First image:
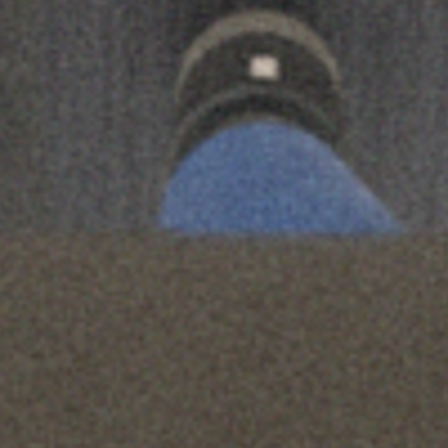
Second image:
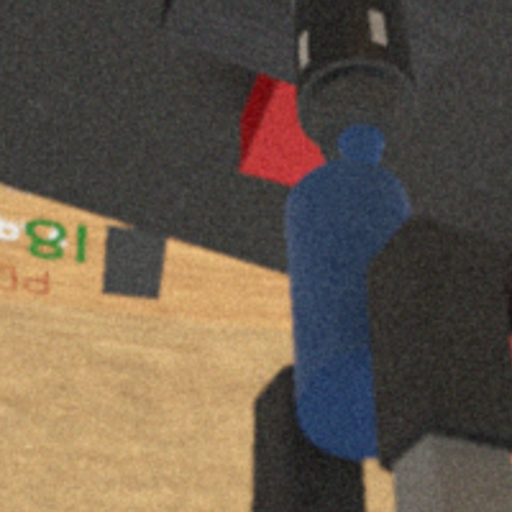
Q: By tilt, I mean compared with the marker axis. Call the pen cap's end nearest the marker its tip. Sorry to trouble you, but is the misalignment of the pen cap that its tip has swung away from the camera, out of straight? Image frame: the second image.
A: Yes

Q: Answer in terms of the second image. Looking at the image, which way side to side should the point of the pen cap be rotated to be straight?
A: Right

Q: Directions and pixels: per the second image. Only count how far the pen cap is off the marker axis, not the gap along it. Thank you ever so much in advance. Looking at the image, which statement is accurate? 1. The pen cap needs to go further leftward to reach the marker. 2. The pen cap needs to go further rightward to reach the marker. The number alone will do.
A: 2

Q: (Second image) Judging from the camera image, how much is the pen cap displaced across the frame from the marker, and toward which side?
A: 2.8 mm toward the left

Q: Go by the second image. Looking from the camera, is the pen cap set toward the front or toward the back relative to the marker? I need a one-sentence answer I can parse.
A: It is set toward the front.

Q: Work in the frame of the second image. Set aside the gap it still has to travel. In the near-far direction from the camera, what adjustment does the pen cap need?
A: Move it farther from the camera.

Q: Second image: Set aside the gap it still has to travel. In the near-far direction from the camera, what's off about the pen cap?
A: It's too near the camera.
